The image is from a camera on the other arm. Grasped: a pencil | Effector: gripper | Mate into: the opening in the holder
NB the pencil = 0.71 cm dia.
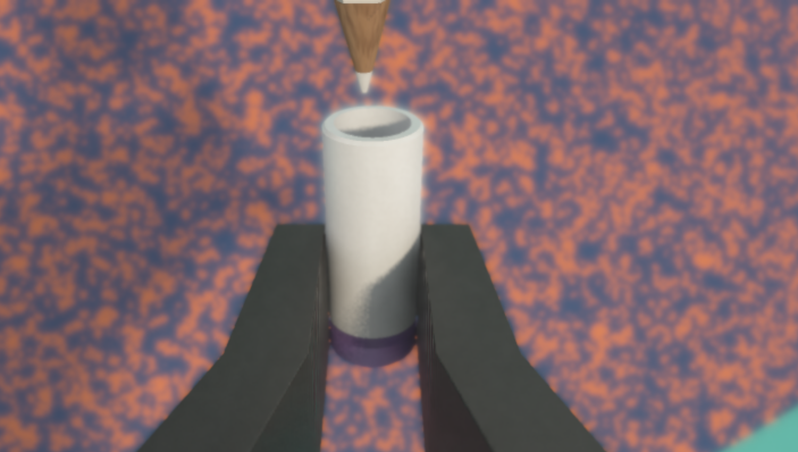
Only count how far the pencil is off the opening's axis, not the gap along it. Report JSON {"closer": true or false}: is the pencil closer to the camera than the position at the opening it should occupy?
{"closer": true}
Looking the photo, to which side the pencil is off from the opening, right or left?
Left
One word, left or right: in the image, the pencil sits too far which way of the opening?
left
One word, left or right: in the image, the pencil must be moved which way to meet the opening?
right
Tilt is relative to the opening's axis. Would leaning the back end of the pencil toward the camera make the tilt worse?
Yes
